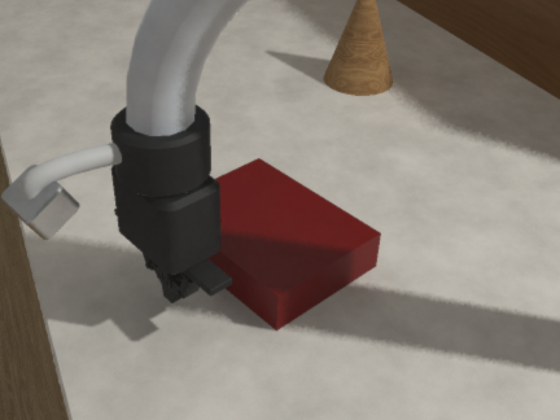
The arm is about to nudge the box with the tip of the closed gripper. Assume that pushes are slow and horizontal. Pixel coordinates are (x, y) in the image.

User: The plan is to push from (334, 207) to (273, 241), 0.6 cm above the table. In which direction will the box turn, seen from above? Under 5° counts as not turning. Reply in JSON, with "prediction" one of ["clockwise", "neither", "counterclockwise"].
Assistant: {"prediction": "neither"}
